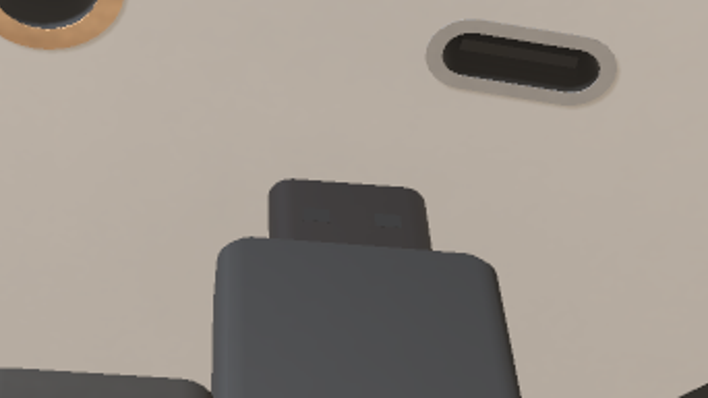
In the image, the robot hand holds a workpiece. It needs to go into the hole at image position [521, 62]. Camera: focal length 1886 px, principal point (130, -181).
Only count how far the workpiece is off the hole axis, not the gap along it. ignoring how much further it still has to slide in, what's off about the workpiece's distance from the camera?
it's too far
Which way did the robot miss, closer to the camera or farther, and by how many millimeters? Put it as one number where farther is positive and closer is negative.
+1 mm
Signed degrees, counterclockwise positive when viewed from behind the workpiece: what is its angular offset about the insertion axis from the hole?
+7
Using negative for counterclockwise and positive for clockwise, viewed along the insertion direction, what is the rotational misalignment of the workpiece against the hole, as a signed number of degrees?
-7°
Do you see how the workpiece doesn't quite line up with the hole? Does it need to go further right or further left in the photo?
It needs to go further right.
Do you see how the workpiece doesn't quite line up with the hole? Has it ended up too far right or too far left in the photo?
It's ended up too far left.
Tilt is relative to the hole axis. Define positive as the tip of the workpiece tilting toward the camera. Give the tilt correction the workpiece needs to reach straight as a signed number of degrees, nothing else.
7
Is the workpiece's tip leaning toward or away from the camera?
It's leaning away from the camera.
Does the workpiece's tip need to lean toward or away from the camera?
It needs to lean toward the camera.
